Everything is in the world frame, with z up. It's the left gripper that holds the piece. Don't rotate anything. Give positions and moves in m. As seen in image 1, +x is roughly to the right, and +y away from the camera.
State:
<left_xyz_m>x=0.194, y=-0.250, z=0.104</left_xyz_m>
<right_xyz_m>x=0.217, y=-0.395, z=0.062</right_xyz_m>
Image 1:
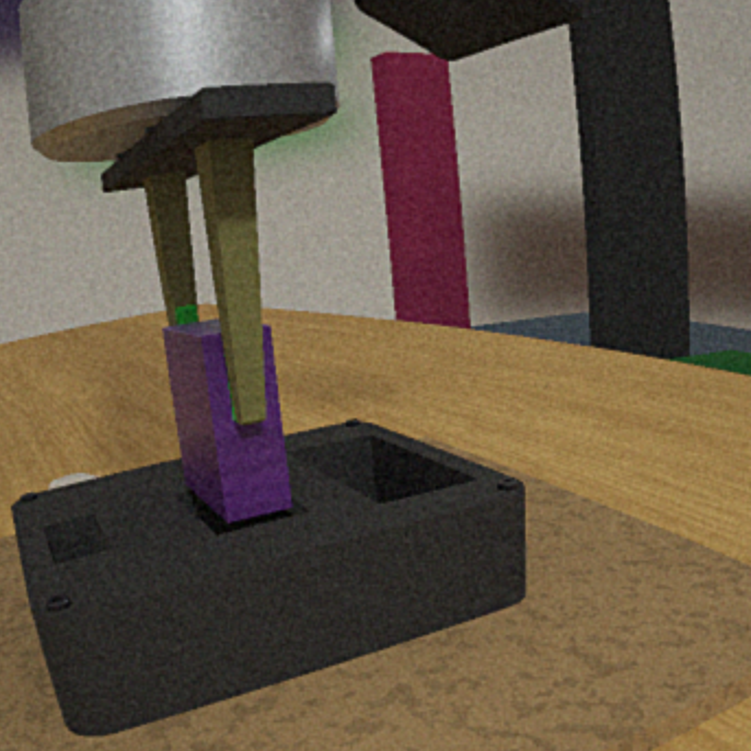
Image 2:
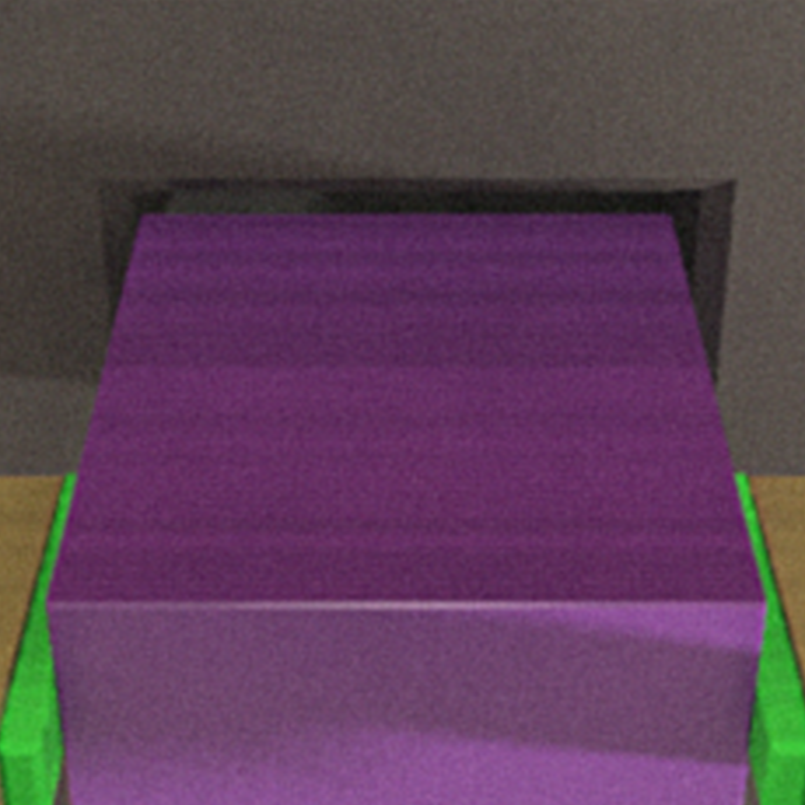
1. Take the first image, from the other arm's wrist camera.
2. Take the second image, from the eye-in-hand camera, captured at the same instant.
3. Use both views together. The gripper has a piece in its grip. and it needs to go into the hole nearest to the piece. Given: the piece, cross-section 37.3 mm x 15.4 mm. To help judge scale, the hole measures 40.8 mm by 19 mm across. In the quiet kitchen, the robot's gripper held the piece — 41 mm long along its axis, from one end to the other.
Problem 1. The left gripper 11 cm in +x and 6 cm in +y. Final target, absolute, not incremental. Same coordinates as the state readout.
x=0.304, y=-0.190, z=0.104
